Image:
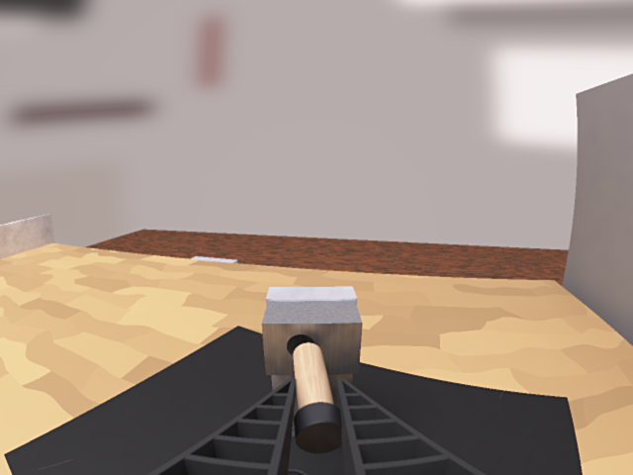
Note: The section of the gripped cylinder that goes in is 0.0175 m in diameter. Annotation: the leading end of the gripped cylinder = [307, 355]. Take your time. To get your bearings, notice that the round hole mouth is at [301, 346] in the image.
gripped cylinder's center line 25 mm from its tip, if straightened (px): [307, 380]
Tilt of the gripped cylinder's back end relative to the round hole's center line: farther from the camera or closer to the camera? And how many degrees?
0.2 deg closer
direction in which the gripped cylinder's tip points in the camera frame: [-0.11, -0.21, 0.97]
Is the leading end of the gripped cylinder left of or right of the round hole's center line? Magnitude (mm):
4.2 mm right
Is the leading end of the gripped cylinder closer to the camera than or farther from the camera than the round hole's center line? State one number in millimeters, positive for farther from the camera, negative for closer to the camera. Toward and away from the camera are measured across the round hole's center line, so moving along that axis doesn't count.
0.5
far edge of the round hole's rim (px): [300, 358]
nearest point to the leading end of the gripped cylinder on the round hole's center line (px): [300, 354]
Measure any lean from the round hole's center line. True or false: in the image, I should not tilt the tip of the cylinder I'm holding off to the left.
True
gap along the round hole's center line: 8.9 mm
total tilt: 4.7 deg
